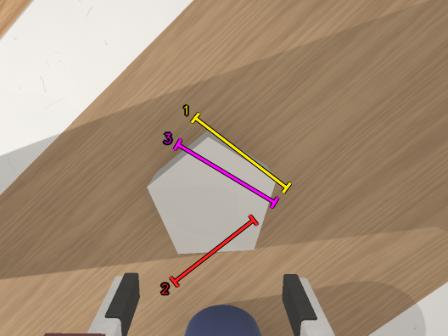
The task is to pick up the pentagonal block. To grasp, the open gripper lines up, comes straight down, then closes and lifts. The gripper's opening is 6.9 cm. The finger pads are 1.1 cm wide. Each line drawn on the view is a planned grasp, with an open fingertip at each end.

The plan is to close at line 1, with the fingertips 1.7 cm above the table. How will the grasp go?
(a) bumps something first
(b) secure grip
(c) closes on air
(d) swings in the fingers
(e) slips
b
